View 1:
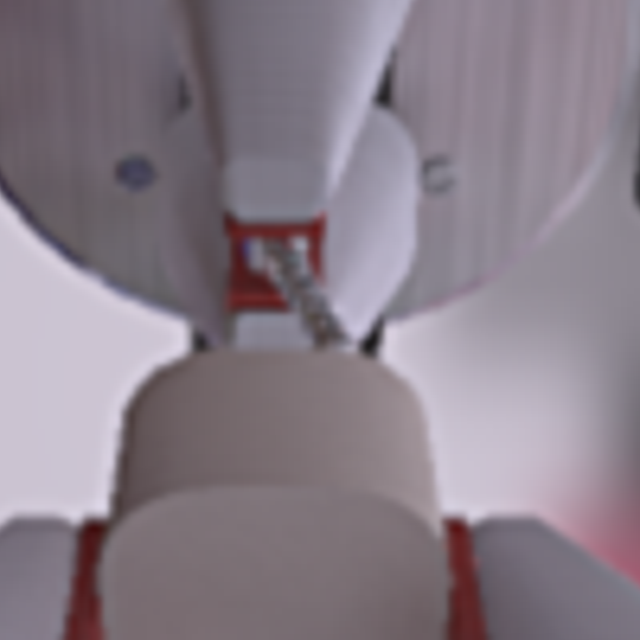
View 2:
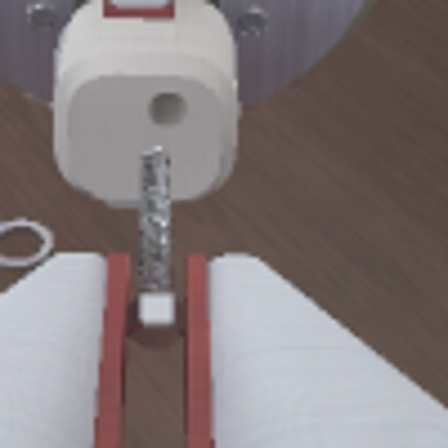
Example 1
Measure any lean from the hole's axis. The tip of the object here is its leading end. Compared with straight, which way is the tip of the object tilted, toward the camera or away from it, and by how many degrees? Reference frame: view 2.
Toward the camera, 15°

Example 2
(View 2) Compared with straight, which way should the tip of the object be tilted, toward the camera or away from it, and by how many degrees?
Away from the camera, 15°

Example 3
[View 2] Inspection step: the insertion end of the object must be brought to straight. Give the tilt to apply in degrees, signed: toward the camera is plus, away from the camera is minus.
-15°

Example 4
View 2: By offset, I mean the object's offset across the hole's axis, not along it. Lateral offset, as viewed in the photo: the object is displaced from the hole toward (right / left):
Left

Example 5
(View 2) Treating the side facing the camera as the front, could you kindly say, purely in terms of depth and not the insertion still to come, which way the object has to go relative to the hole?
Toward the back

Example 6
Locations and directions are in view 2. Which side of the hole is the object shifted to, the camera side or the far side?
The camera side, 1.0 mm.

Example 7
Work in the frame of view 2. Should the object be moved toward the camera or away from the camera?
away from the camera
